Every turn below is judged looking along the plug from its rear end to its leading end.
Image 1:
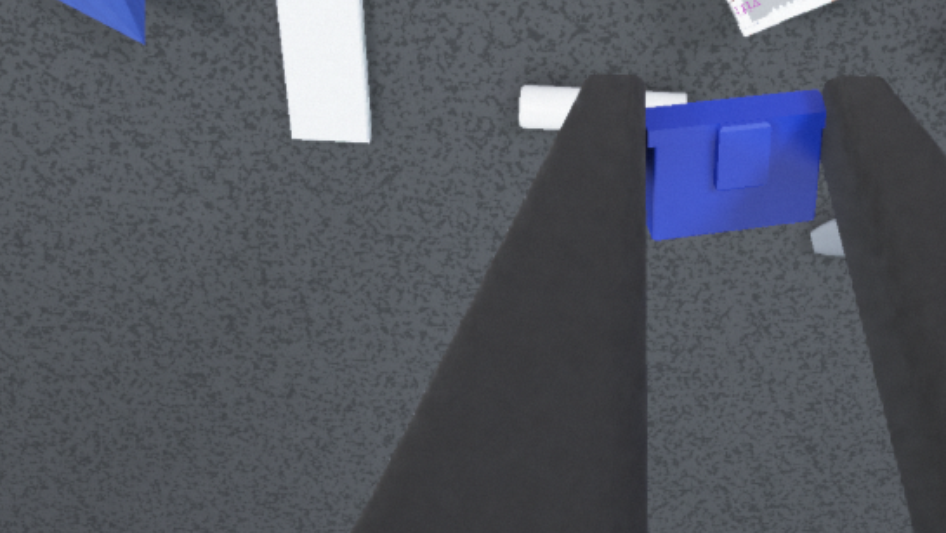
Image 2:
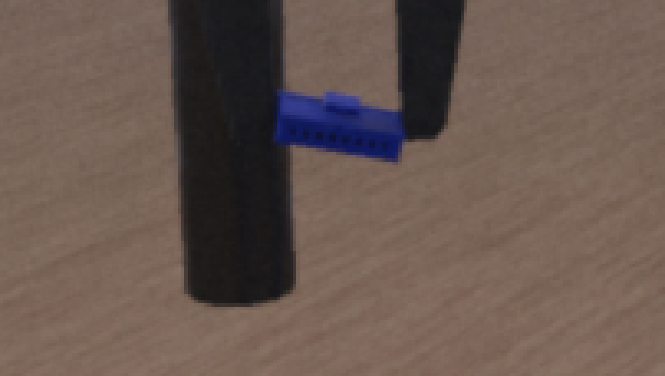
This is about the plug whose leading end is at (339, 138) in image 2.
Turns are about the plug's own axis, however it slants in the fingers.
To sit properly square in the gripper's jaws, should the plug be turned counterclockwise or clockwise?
clockwise
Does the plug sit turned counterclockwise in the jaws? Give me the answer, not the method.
yes
